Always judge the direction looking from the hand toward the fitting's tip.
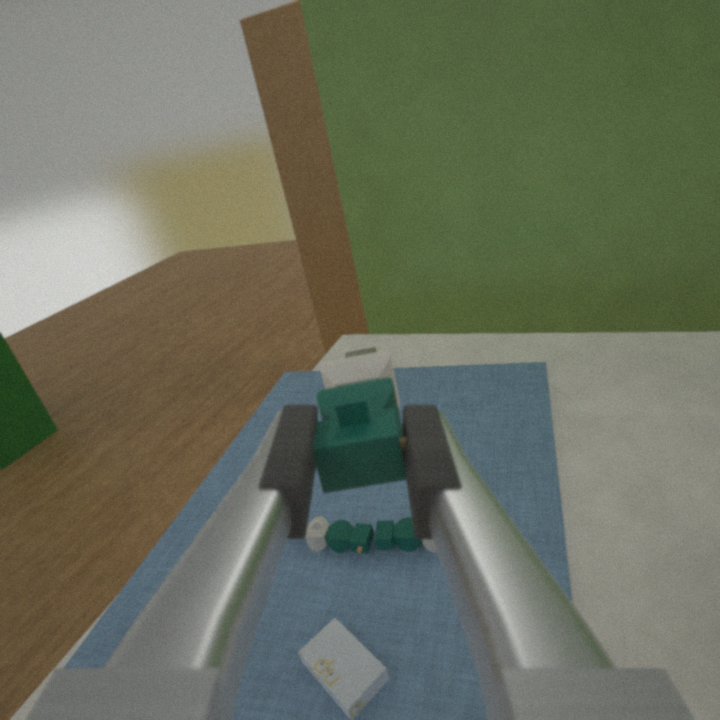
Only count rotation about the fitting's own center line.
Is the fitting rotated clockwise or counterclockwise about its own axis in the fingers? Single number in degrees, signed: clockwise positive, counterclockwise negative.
-11

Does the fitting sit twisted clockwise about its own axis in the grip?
no
